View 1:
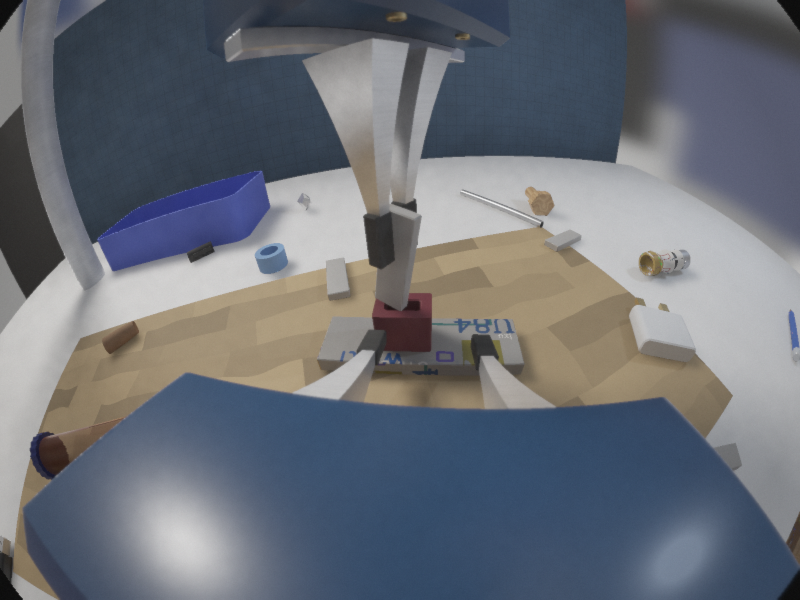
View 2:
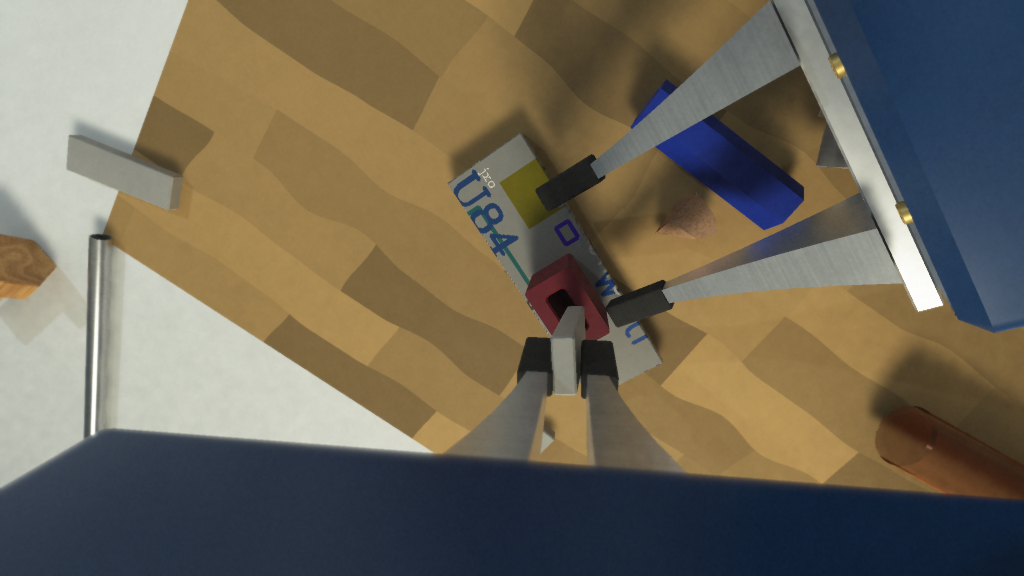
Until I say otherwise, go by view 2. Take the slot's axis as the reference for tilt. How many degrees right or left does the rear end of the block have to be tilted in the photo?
4° right.

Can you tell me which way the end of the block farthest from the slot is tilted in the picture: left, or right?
Left

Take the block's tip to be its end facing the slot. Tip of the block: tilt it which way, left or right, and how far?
4° to the left

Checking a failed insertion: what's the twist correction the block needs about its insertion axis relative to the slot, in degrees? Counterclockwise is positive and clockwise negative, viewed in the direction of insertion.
29°

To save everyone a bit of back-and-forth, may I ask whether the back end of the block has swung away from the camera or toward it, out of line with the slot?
Toward

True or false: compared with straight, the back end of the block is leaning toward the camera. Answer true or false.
true

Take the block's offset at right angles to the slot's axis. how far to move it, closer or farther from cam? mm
closer, 4.5 mm

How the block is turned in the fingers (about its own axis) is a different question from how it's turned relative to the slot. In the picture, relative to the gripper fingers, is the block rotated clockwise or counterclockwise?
It's rotated counterclockwise.

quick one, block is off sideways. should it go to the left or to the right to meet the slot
to the left

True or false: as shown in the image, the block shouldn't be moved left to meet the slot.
False

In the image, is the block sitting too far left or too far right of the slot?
Right
